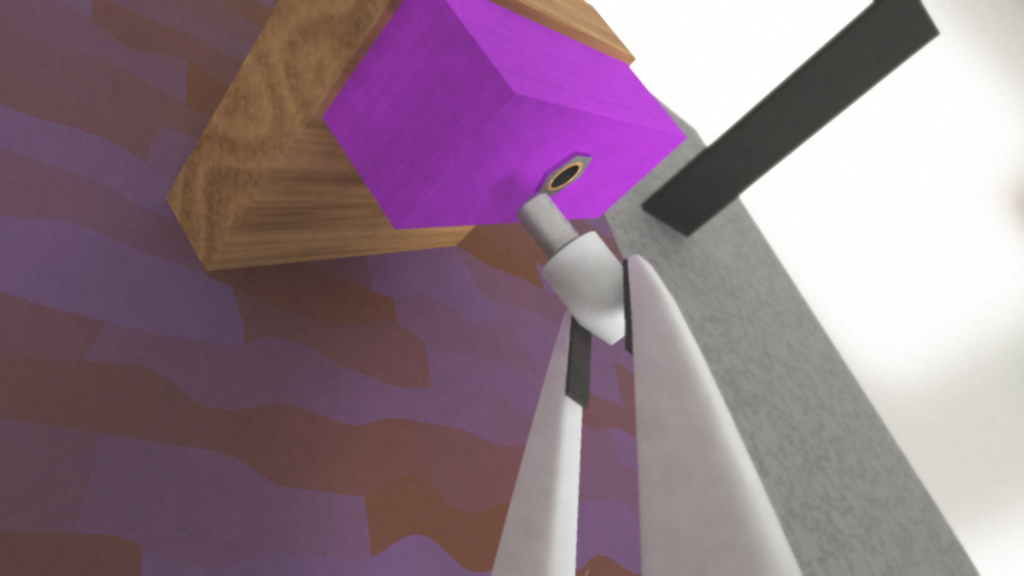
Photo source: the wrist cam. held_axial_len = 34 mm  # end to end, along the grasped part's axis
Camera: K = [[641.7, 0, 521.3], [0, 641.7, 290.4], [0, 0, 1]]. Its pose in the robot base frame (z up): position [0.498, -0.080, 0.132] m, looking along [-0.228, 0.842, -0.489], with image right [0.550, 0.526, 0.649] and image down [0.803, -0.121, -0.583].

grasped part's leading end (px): (528, 201)
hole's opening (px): (564, 176)
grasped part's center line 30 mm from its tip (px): (615, 314)
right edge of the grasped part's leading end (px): (539, 193)
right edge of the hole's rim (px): (578, 166)
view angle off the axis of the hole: 71 deg
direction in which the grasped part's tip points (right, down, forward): [-0.59, -0.79, 0.17]
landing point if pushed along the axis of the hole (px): (506, 170)
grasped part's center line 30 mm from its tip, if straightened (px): (610, 316)
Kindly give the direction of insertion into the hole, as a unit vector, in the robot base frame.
[-1.00, 0.00, 0.00]
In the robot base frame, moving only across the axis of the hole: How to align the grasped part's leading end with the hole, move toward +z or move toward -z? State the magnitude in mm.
-z, 0.8 mm
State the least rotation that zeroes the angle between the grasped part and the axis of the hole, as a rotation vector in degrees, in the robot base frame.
[0, 0, -4]
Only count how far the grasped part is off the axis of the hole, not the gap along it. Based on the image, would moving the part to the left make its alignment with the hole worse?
Yes
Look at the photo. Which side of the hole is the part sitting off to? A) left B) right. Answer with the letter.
A
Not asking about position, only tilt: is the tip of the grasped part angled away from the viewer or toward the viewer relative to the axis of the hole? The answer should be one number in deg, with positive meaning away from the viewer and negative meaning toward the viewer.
-3
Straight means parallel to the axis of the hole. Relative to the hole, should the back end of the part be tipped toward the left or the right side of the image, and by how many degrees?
Toward the left side, 2 degrees
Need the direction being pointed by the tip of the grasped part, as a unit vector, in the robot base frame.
[-1.00, -0.07, 0.00]
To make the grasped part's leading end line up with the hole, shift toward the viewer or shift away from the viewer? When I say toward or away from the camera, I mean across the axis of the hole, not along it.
away
